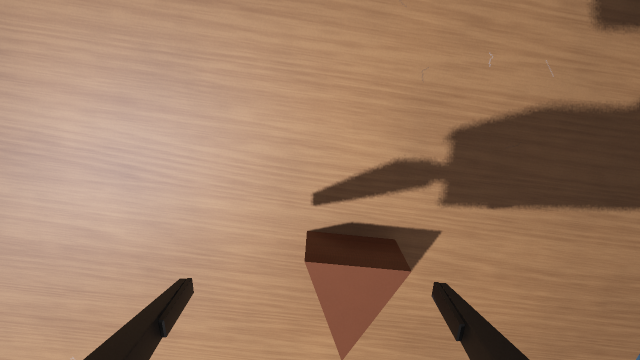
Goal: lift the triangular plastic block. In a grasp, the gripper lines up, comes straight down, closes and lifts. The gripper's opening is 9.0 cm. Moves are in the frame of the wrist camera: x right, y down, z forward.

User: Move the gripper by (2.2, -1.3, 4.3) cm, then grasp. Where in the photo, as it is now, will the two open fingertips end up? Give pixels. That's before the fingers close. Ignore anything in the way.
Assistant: (270, 229) and (440, 233)

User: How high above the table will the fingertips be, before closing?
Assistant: 1.3 cm

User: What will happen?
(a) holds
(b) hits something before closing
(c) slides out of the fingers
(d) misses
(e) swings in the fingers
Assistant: d
